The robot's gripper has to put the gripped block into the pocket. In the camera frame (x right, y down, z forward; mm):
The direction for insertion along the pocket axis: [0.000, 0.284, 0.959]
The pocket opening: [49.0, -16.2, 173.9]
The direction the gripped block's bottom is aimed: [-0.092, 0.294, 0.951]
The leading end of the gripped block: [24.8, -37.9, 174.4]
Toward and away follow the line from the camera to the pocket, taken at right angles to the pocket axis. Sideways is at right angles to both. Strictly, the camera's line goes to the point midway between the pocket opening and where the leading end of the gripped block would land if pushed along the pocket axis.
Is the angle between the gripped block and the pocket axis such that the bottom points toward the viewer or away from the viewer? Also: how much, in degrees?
3° toward

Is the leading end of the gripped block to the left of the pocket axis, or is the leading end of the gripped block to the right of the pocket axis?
left

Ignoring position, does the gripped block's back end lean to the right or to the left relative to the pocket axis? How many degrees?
4° right

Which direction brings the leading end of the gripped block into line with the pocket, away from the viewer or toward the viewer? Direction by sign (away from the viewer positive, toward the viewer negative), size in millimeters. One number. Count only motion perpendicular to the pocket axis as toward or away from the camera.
-8.2
